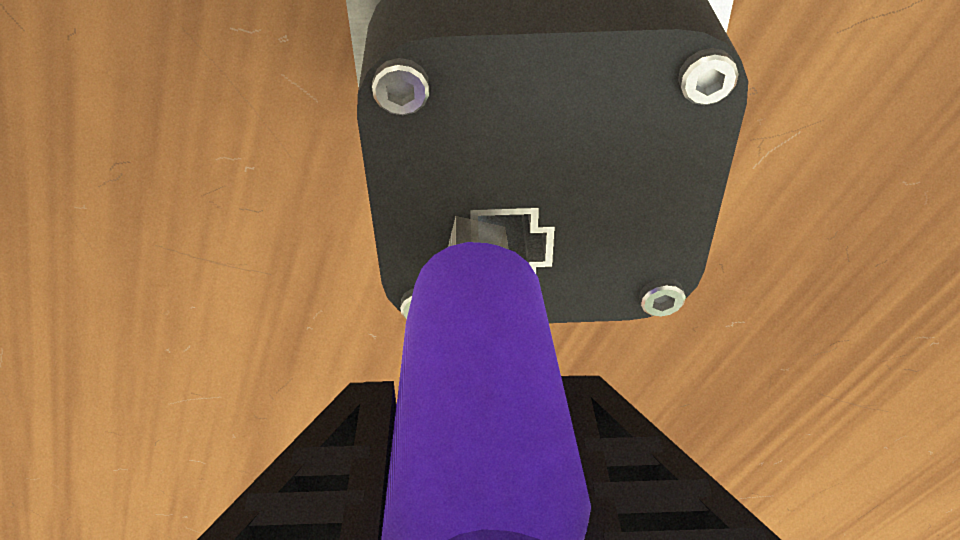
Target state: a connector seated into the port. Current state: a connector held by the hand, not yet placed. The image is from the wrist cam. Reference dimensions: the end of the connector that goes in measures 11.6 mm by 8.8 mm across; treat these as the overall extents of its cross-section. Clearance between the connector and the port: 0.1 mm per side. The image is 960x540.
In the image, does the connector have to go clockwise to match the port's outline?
No.
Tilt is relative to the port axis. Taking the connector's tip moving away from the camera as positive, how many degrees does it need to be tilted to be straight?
-19°
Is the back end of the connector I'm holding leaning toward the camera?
Yes.
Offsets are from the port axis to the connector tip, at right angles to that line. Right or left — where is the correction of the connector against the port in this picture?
Right
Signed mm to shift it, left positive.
-4.7 mm
